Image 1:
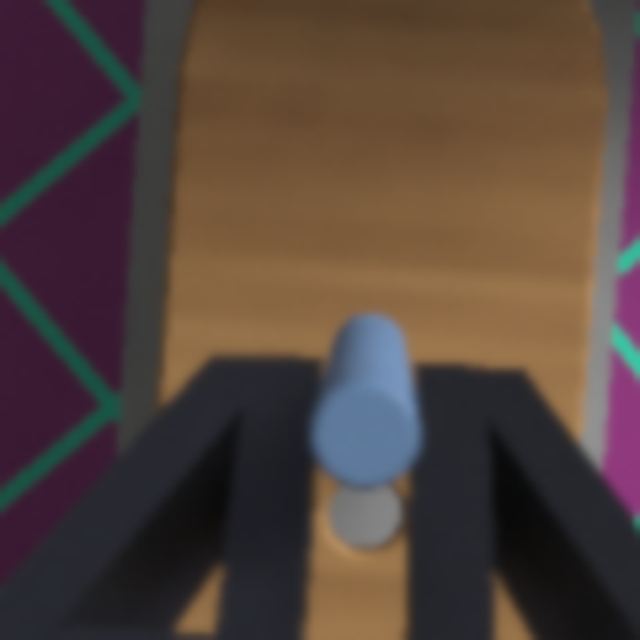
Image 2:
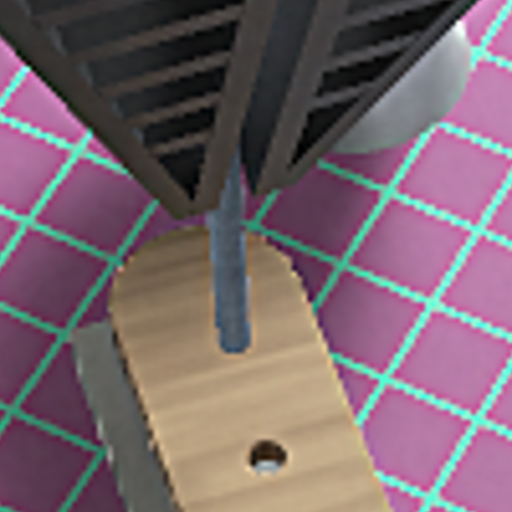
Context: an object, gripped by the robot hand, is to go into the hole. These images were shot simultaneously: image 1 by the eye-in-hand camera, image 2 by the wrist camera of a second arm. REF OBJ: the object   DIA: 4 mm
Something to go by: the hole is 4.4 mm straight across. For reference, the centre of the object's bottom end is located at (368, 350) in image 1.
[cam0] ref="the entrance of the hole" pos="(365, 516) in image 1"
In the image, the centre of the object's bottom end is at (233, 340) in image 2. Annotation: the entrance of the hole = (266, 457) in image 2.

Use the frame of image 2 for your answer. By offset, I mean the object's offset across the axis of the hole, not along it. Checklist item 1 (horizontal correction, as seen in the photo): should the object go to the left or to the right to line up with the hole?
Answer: Right
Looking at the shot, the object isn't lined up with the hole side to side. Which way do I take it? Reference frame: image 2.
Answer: Right
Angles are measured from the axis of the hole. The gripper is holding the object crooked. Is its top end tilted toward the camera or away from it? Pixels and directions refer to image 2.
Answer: toward
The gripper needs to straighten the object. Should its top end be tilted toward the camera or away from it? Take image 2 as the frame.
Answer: away
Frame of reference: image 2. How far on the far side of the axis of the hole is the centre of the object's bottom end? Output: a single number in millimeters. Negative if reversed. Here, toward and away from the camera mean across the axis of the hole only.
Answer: 9.4
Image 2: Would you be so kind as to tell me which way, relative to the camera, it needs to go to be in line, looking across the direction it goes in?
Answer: Toward the camera
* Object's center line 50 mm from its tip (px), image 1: (365, 423)
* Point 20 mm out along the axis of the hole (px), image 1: (371, 547)
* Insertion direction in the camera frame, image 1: [-0.05, -0.09, 1.00]
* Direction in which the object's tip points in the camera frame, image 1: [-0.03, -0.11, 0.99]
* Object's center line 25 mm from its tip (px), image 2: (225, 207)
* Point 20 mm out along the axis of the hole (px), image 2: (262, 358)
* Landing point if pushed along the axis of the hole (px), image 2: (236, 395)
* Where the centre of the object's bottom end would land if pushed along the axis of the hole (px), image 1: (365, 345)
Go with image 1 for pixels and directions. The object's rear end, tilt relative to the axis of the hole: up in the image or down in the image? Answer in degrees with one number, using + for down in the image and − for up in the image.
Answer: 2
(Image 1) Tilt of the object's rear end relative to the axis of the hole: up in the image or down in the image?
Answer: Down
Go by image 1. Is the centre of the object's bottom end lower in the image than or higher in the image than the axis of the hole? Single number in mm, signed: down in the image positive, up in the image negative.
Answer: -10.0
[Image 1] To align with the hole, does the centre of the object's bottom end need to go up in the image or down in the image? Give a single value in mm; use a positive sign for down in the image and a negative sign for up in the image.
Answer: 10.0
